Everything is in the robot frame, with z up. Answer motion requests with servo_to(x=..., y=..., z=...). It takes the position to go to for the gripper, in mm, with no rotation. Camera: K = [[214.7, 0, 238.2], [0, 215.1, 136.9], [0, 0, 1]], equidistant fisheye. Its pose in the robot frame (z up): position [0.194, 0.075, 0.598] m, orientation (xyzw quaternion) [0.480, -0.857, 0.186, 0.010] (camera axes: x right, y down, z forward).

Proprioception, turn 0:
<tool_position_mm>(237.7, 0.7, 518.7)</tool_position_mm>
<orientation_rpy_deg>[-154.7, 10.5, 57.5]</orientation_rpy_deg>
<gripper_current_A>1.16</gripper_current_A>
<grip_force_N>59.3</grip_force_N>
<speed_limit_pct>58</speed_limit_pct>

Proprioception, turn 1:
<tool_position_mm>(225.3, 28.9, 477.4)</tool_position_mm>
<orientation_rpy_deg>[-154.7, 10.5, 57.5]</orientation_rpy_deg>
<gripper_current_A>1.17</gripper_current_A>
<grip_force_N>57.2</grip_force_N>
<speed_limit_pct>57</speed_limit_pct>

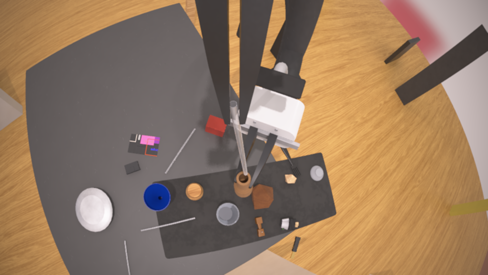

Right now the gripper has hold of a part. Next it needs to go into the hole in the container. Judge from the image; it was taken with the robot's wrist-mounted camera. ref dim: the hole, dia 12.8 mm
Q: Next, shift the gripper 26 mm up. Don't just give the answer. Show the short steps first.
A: Now at (225.3, 28.9, 477.4)
Move by (0.0, 0.0, 26.0)
x: 225.3 + 0.0 = 225.3
y: 28.9 + 0.0 = 28.9
z: 477.4 + 26.0 = 503.4
=> servo_to(x=225.3, y=28.9, z=503.4)
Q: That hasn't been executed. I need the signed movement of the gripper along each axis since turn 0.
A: (-12.4, 28.2, -41.3)
